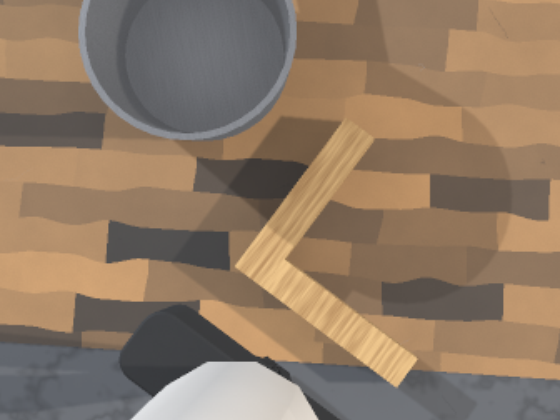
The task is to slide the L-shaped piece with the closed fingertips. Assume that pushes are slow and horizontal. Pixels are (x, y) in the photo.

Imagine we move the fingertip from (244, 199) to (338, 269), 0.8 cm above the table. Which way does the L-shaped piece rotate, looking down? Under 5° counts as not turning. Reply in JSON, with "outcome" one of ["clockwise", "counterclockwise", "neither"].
{"outcome": "neither"}
